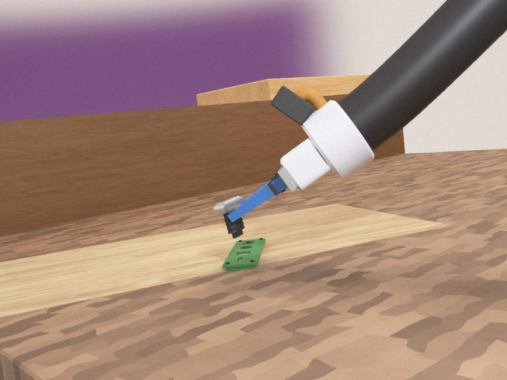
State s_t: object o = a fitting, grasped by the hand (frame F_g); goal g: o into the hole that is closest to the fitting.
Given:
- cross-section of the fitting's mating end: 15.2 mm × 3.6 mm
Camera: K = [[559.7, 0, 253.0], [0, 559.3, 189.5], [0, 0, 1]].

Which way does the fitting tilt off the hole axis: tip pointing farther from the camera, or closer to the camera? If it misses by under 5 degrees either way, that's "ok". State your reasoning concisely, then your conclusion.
If it were straight, the fitting would be seen about 79° from end-on
It's seen about 80° from end-on
Its top leans 80 - 79 = 1° farther from the camera, so its tip points closer to the camera
Answer: ok
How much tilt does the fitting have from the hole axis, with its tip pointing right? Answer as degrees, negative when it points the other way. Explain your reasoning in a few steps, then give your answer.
Tip at (238, 236)
30 mm back along its center line: (230, 209)
If it were straight, that would be at (234, 208)
The difference has a component of 4.1 px left
At about 0.95 px/mm, that's 4.1 / 0.95 = 4.3 mm
Its top leans asin(4.3 / 30) = 8° that way, so its tip points right
Answer: 8
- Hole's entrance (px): (240, 259)
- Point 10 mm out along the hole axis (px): (239, 250)
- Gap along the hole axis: 25.2 mm
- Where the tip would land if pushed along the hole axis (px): (241, 259)
